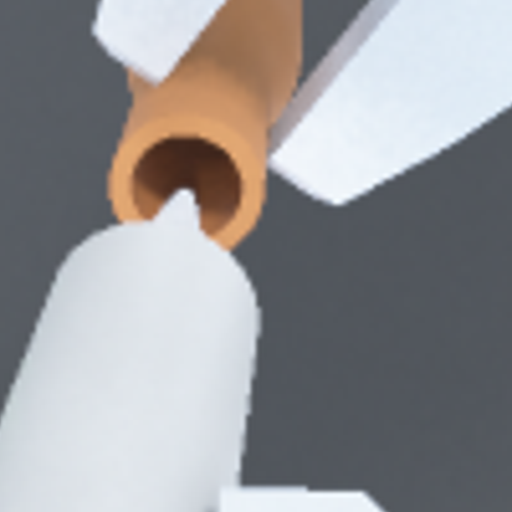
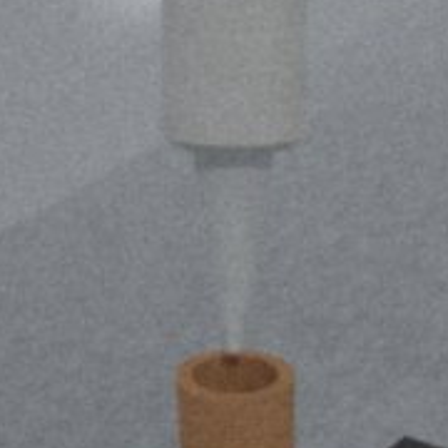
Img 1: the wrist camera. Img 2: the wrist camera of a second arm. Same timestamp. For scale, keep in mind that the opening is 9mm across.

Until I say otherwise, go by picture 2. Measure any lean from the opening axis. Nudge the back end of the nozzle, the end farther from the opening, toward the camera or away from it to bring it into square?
Toward the camera

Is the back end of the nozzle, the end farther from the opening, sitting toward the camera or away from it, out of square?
Away from it
